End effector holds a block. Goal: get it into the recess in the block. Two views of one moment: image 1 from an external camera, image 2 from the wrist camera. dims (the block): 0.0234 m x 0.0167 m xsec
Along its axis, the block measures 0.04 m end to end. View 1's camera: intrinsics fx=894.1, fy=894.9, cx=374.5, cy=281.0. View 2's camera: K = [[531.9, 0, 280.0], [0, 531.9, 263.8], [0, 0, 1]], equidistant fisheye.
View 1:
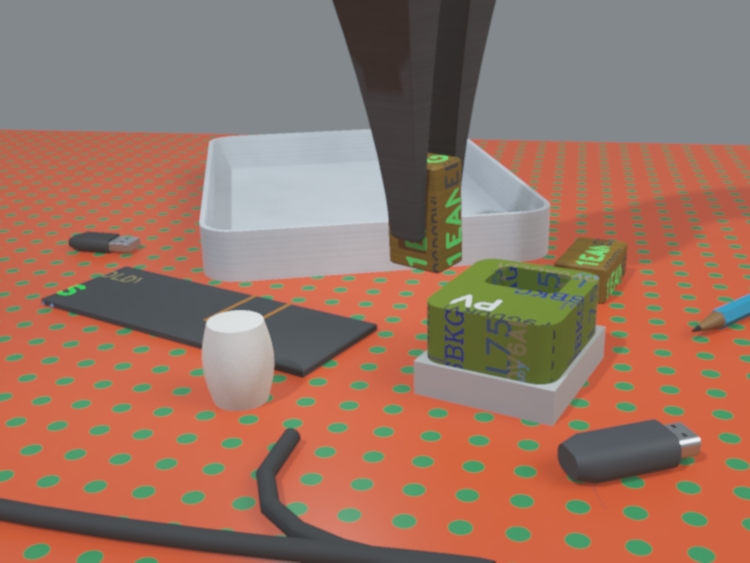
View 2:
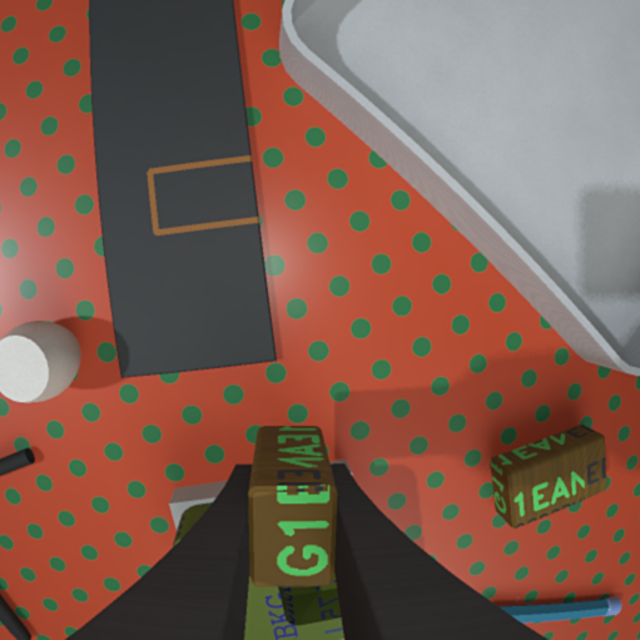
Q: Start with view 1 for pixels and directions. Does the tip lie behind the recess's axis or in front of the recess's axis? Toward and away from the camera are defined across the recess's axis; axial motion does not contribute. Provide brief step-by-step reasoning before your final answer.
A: View 1: tip at (426, 262), recess at (528, 279)
View 2: tip at (289, 466), recess at (314, 587)
Let g be the gap along the axis, d the offset away from view 1's camera, and s the offset to the right in view 1
s ≈ -37.5 mm
In view 1 it looks 5.0 mm out along the axis: 0.94 g + 0.34 d + 0.02 s = 5.0
In view 2 it looks -0.9 mm across the axis (right is positive): 0.91 d + 0.4 s = -0.9
Solving: g = 0.5 mm, d = 15.5 mm
=> behind
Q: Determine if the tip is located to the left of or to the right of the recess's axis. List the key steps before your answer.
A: Tip at (426, 262), recess at (528, 279)
Gap along the axis ≈ 0.5 mm
Pushed straight in, it lands at (426, 263)
Its miss has a component of 102.5 px to the left
Scale that way ≈ 2.73 px/mm
Offset = 102.5 / 2.73 = 37.5 mm
=> left
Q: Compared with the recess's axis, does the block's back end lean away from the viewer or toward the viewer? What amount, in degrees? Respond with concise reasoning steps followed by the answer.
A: Tip at (426, 262)
10 mm back along its center line: (425, 237)
If it were straight, that would be at (425, 237)
The difference has a component of 0.3 px toward the viewer
At about 0.82 px/mm, that's 0.3 / 0.82 = 0.4 mm
Its back end leans asin(0.4 / 10) = 2° that way, so its tip points away from the viewer
=> 2 degrees toward
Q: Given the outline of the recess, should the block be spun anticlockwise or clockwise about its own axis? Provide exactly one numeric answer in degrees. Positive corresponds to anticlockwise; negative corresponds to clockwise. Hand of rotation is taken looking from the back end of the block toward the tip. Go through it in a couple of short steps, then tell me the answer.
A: Across its tip, its midline runs from (403, 256) to (449, 267)
Matched to the recess, that would run from (400, 258) to (452, 266)
So it's rolled about 10° clockwise
=> 10
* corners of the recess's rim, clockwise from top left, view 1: (481, 282), (503, 265), (574, 276), (555, 294)
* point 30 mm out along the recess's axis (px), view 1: (531, 197)
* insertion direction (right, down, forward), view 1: [0.02, 0.94, 0.35]
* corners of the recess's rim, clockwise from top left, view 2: (270, 556), (343, 542), (356, 614), (287, 627)
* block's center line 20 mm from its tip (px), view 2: (290, 498)
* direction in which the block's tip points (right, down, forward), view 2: [0.00, 0.00, 1.00]
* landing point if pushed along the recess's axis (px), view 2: (289, 466)
